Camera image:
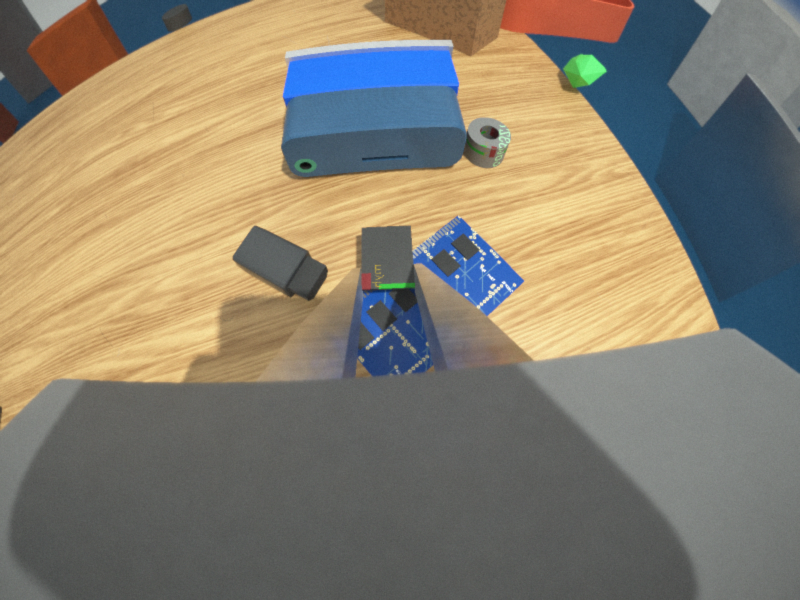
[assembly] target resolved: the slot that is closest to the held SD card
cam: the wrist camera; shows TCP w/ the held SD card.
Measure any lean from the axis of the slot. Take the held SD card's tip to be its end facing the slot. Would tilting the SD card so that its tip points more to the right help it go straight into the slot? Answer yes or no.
no

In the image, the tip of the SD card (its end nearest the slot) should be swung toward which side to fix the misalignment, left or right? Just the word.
left

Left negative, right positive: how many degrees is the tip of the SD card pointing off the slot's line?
1.7°

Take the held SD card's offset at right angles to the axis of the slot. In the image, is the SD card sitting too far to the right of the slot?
No

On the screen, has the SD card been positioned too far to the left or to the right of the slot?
It has been positioned too far to the left.
